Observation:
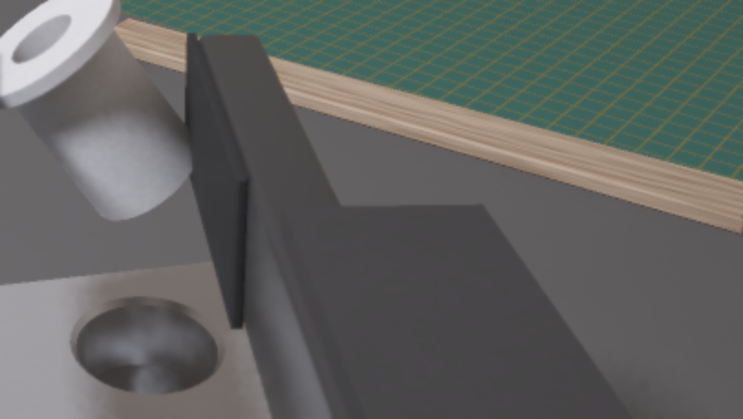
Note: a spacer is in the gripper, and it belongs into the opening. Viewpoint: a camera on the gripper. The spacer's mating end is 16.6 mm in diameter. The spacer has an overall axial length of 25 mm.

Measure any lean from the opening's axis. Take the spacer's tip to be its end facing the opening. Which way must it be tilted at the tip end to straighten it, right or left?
left
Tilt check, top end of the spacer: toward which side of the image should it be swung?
Right
